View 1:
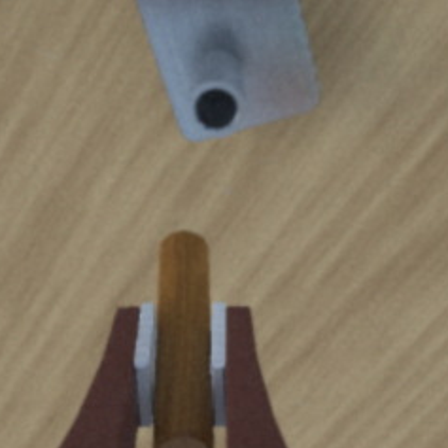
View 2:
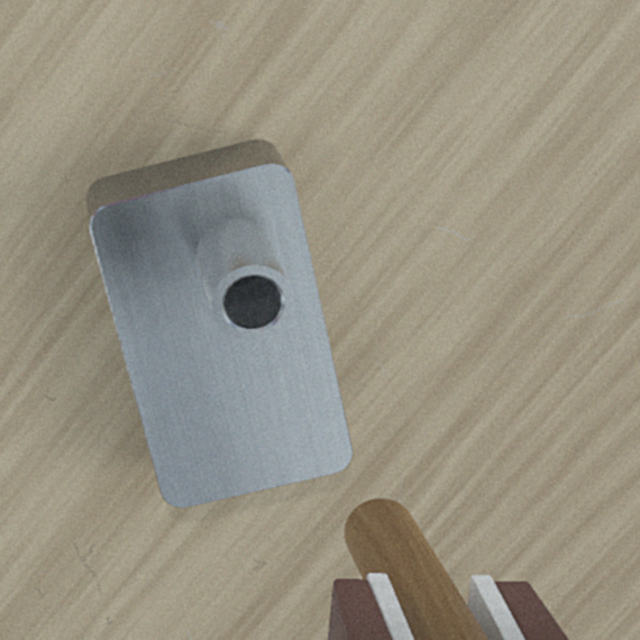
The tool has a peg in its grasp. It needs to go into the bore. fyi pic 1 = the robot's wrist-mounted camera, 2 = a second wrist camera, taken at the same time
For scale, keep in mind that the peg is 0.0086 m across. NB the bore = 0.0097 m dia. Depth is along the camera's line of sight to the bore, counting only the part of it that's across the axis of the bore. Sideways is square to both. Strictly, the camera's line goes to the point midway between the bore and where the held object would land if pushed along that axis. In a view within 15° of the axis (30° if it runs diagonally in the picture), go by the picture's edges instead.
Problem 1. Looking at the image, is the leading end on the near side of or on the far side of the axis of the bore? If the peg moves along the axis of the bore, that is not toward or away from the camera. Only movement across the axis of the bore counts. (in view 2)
far side
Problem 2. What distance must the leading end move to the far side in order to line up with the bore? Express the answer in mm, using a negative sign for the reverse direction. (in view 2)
-2.4
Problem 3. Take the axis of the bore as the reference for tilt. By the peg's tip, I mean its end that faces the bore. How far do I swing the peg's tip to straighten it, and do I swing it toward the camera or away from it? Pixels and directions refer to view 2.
9°, toward the camera
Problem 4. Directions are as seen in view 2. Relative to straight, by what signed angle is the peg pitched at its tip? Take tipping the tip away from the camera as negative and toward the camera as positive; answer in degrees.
-9°
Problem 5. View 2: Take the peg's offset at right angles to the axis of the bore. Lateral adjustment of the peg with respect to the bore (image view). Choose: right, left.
Left
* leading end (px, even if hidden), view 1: [184, 247]
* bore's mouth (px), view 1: [216, 110]
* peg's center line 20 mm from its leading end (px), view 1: [183, 326]
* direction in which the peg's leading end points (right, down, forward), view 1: [-0.04, -0.68, 0.73]
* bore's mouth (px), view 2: [253, 303]
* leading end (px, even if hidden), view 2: [378, 529]
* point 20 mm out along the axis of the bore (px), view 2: [273, 356]
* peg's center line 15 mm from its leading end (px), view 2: [408, 584]
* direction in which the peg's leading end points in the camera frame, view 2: [0.03, -0.15, 0.99]
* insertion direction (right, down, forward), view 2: [0.00, -0.31, 0.95]
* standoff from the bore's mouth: 66.5 mm
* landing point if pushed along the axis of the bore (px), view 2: [282, 306]
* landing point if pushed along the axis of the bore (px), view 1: [195, 108]
